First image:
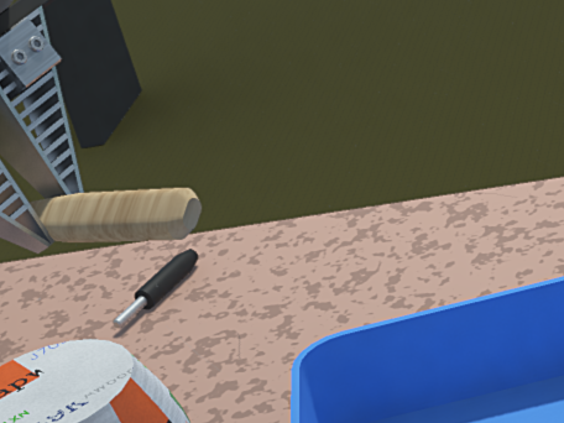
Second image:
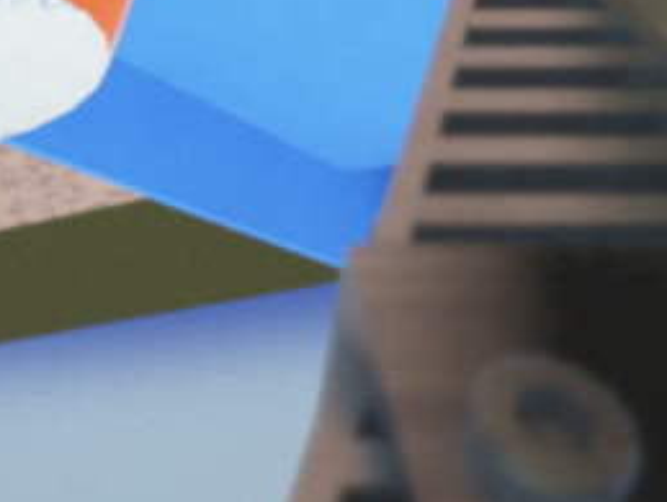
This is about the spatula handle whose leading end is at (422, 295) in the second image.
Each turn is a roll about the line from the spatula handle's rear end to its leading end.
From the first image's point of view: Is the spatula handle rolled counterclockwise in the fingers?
yes
